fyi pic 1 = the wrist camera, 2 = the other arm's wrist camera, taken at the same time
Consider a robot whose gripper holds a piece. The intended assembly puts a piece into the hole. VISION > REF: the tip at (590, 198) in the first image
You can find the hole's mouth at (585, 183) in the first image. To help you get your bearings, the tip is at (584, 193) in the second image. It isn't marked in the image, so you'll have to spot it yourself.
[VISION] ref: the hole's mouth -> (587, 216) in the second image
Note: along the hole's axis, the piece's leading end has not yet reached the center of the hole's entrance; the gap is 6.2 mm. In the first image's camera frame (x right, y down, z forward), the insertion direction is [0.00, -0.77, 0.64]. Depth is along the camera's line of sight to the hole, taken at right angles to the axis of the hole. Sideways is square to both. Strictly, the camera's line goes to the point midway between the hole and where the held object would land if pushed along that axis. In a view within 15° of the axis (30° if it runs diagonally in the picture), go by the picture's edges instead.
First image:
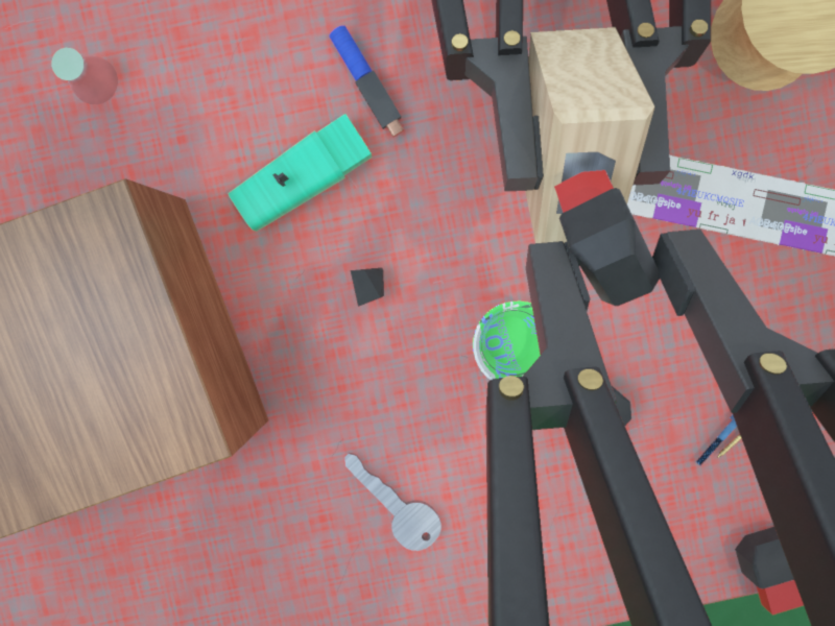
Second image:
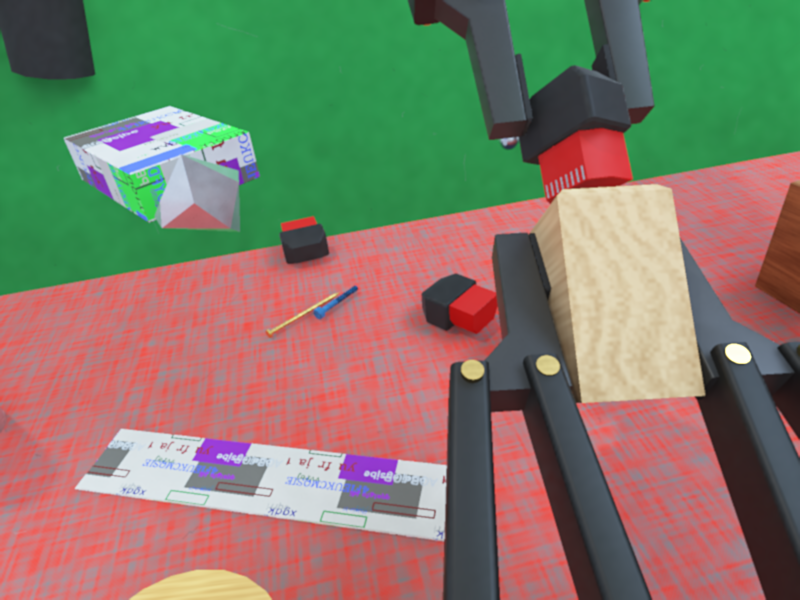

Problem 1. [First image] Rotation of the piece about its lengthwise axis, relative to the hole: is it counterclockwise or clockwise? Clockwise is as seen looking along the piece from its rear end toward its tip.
counterclockwise
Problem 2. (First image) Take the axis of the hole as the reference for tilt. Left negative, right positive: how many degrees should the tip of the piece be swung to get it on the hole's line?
3.2°
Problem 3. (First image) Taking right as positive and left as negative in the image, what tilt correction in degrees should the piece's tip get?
3.2°
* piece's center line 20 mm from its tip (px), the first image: (611, 250)
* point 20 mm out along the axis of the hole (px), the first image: (600, 233)
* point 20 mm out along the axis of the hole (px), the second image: (578, 143)
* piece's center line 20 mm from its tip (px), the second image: (570, 121)
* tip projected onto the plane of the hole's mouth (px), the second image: (587, 216)
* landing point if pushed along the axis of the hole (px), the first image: (585, 184)
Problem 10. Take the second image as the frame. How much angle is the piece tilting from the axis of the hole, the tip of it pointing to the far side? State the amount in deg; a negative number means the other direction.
+1.3
